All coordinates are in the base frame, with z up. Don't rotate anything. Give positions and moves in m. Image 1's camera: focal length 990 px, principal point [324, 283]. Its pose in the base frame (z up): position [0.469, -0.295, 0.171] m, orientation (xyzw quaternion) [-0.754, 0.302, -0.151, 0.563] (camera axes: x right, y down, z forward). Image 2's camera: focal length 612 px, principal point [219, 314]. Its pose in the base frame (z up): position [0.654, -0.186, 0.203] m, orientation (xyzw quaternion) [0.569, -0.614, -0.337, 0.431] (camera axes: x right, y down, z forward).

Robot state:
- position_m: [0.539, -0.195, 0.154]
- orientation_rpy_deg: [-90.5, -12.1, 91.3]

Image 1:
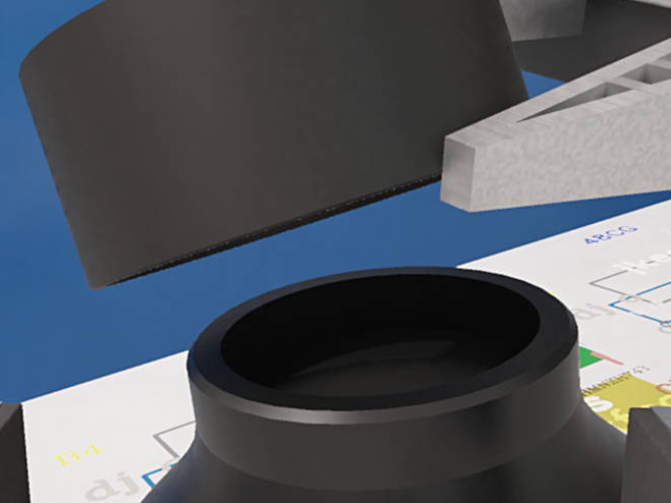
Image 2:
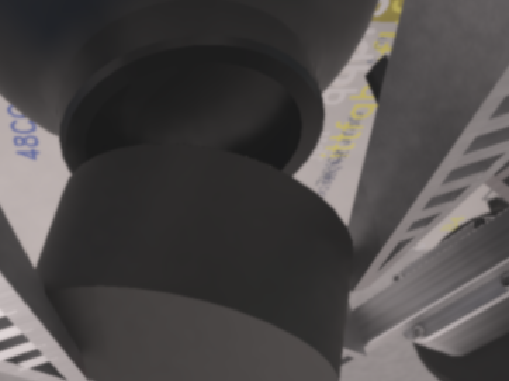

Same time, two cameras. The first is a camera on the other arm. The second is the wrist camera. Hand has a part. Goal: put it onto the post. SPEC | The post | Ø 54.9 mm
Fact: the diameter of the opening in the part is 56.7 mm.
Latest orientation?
[-90.5, -12.1, 91.3]
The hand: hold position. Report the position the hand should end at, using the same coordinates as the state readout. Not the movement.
[0.539, -0.195, 0.154]
